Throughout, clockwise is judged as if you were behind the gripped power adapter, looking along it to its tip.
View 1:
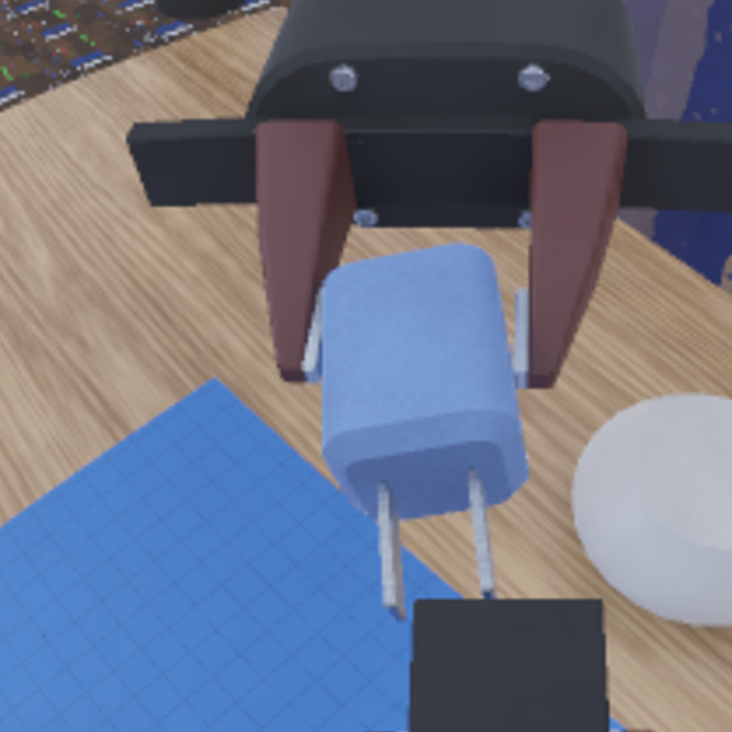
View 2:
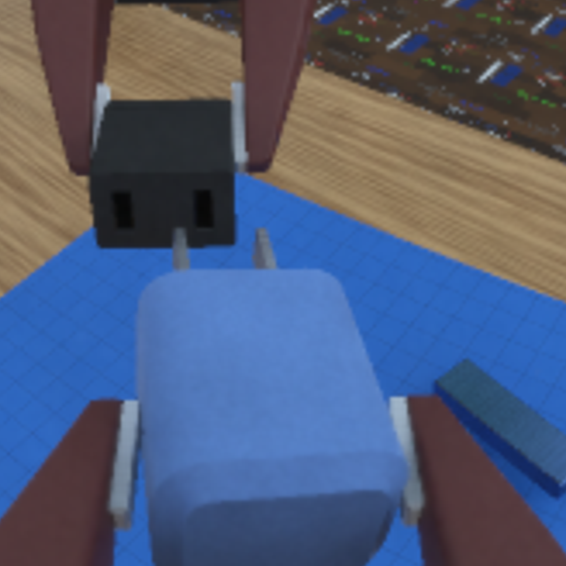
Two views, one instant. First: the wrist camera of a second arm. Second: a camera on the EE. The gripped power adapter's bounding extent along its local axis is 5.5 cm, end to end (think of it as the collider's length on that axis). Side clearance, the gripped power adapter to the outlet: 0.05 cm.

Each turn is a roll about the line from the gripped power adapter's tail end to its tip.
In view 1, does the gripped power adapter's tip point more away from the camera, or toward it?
toward
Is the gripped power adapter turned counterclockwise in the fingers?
no
